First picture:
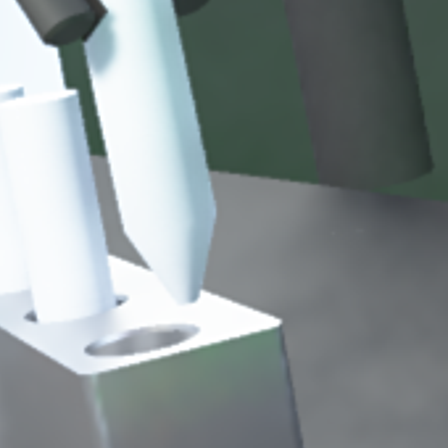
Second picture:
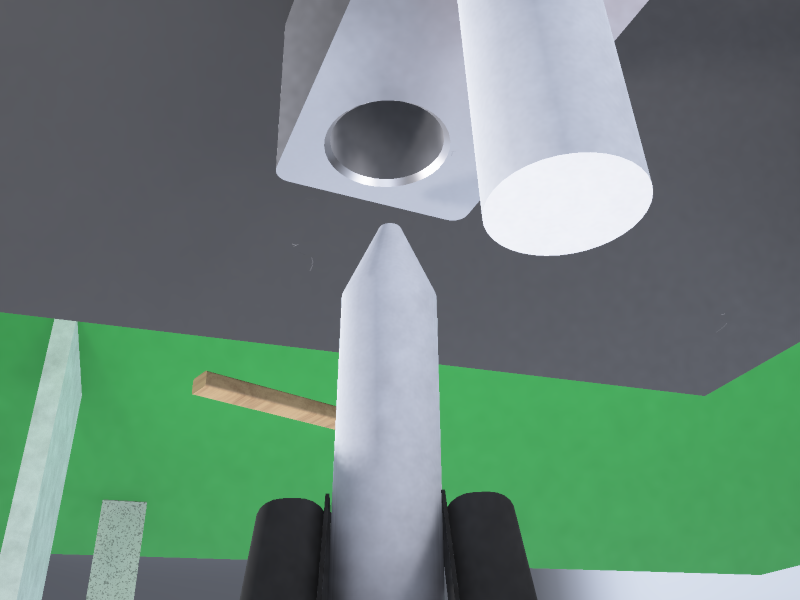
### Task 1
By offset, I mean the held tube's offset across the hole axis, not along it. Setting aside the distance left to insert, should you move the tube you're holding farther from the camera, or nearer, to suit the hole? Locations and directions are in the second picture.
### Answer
Nearer

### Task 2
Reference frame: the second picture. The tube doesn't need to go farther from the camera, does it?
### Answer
No, it doesn't.

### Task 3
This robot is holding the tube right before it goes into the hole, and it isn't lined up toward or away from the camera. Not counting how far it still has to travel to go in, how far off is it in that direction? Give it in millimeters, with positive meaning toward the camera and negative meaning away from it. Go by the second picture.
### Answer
-16 mm

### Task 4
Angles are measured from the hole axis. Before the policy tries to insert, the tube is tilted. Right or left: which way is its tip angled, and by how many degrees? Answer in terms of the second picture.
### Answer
Right, 2 degrees

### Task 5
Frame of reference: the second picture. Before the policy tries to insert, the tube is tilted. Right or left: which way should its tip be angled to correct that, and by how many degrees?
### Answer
Left, 2 degrees

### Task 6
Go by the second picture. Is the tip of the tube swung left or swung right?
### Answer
It's swung right.
